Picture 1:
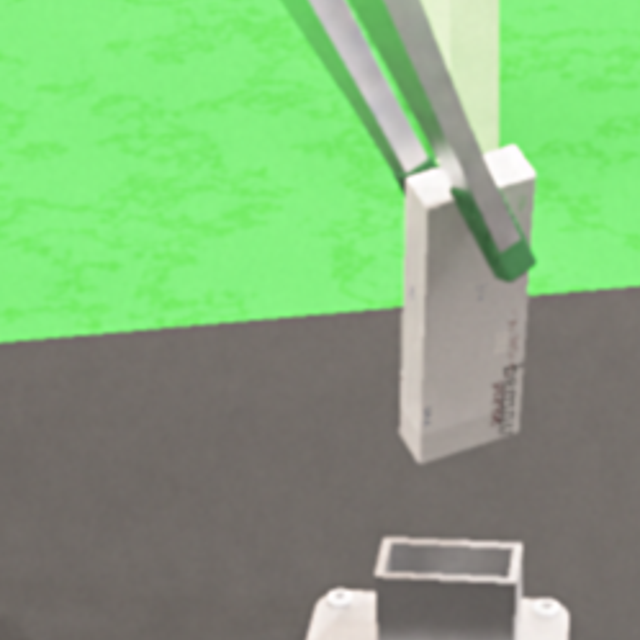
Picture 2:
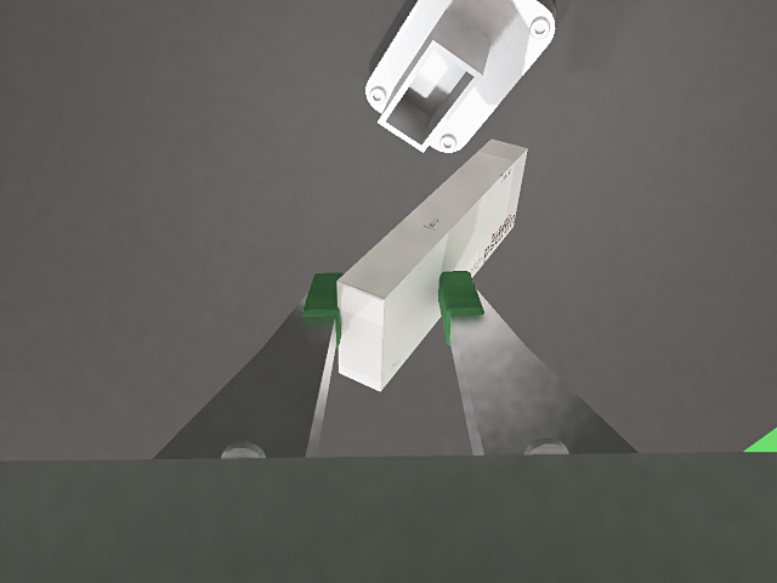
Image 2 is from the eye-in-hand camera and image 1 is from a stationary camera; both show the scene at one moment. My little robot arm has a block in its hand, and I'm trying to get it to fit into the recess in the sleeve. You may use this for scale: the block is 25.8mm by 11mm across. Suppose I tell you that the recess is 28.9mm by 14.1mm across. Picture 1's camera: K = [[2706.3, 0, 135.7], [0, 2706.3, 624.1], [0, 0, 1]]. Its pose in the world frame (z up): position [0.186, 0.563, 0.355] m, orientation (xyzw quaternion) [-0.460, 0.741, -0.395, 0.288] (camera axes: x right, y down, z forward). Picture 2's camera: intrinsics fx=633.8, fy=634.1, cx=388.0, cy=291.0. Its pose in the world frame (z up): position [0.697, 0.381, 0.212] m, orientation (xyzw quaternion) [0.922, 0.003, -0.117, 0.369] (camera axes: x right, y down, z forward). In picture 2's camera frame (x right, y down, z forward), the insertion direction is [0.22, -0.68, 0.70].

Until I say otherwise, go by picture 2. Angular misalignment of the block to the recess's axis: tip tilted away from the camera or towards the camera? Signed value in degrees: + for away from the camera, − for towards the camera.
4
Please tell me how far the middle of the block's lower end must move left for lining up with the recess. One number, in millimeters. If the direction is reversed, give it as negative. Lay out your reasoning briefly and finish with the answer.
Tip at (503, 183), recess at (427, 100)
Gap along the axis ≈ 17.2 mm
Pushed straight in, it lands at (508, 153)
Its miss has a component of 91.1 px right
Scale that way ≈ 3.23 px/mm
Offset = 91.1 / 3.23 = 28.2 mm
Answer: 28.2
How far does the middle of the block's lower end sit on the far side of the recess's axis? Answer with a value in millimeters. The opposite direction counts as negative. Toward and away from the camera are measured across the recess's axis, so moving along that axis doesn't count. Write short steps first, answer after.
Picture 2: tip at (503, 183), recess at (427, 100)
Picture 1: tip at (459, 433), recess at (449, 559)
Let g be the gap along the axis, d the offset away from picture 2's camera, and s the offset to the right in picture 2
s ≈ 28.2 mm
In picture 2 it looks 14.4 mm out along the axis: 0.48 g + 0.87 d - 0.13 s = 14.4
In picture 1 it looks 30.1 mm out along the axis: 0.86 g + 0.15 d + 0.48 s = 30.1
Solving: g = 17.3 mm, d = 11.2 mm
Answer: 11.2
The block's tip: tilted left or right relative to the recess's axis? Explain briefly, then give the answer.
Tip at (503, 183)
50 mm back along its center line: (425, 267)
If it were straight, that would be at (484, 300)
The difference has a component of 65.1 px left
At about 4.16 px/mm, that's 65.1 / 4.16 = 15.6 mm
Its back end leans asin(15.6 / 50) = 18° that way, so its tip points right
Answer: right
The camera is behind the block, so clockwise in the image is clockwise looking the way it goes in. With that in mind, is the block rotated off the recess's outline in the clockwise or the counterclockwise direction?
It's rotated off in the counterclockwise direction.
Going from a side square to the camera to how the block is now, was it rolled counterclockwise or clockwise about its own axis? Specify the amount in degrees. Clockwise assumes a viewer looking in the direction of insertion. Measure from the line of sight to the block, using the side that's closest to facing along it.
counterclockwise, 30 degrees
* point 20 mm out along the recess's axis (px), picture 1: (448, 484)
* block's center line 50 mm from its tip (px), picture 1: (466, 279)
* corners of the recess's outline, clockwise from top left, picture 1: (390, 542), (513, 547), (509, 578), (383, 572)
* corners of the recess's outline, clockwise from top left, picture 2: (434, 48), (474, 76), (421, 145), (384, 121)
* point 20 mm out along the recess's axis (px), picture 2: (415, 133)
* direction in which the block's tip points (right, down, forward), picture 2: [0.50, -0.52, 0.69]
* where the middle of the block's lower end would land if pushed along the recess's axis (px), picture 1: (459, 496)
